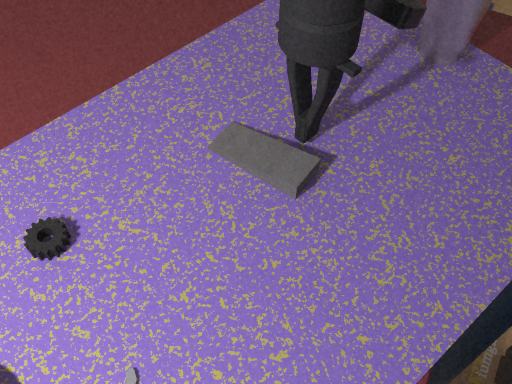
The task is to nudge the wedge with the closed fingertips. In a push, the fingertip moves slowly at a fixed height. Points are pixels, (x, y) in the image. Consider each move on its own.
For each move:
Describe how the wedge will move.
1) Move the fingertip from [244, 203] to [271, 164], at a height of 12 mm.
It slides along with almost no turn.
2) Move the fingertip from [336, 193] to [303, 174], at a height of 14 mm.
It slides along with almost no turn.
